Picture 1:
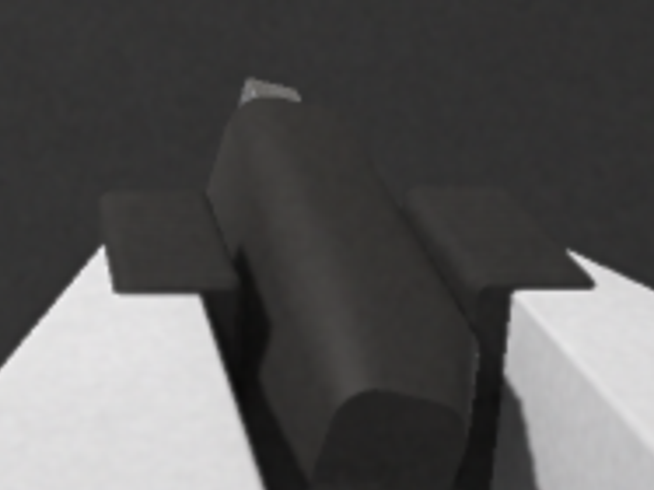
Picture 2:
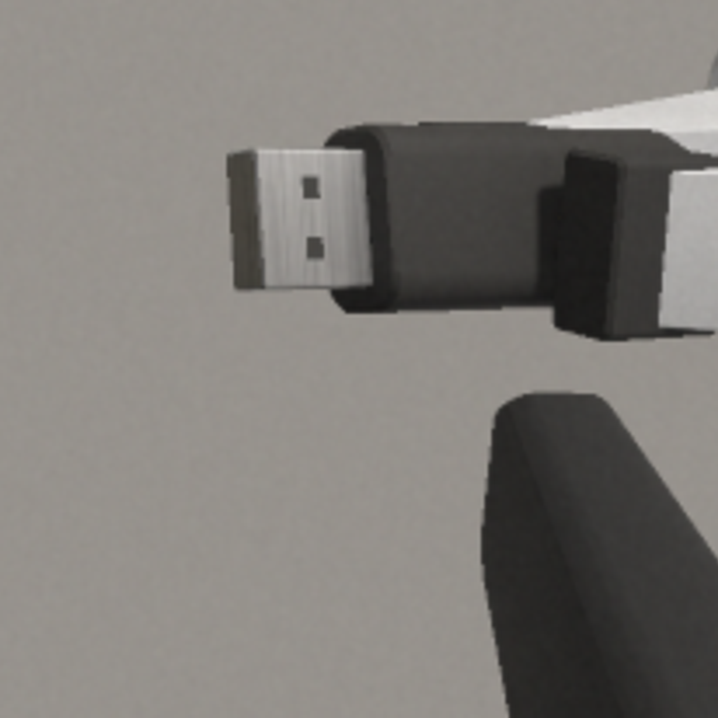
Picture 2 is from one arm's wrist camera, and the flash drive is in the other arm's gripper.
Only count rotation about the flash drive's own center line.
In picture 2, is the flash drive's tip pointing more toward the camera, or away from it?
Toward

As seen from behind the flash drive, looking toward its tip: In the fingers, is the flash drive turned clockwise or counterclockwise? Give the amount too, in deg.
14° clockwise

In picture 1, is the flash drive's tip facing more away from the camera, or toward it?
Away

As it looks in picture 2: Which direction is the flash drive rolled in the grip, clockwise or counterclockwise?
Counterclockwise

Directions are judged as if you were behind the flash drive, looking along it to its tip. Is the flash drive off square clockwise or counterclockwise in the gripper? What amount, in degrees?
14° clockwise
